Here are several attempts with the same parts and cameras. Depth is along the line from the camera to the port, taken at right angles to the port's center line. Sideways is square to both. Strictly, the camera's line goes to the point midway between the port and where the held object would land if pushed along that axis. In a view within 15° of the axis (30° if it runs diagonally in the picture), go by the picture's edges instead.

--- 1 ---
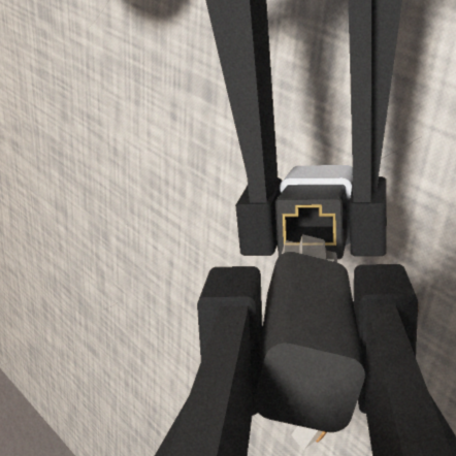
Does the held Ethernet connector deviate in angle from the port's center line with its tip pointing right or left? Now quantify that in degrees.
7 degrees left
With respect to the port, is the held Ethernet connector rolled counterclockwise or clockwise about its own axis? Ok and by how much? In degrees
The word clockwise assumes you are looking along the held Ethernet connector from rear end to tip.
17 degrees clockwise
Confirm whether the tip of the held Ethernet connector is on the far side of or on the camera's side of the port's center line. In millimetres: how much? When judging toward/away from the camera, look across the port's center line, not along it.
1.4 mm to the far side
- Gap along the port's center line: 16.8 mm

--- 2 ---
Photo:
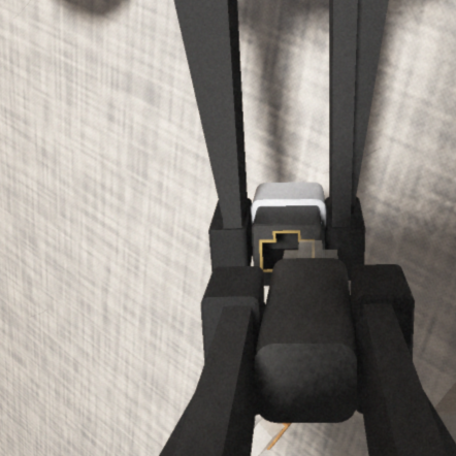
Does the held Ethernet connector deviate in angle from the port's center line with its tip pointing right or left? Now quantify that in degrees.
1 degree right
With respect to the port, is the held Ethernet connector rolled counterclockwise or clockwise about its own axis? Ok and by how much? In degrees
0 degrees
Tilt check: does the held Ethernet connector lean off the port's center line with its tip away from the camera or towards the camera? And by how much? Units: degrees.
2 degrees away
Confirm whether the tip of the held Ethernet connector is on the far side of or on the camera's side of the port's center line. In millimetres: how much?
1.8 mm to the camera's side
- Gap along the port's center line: 9.9 mm
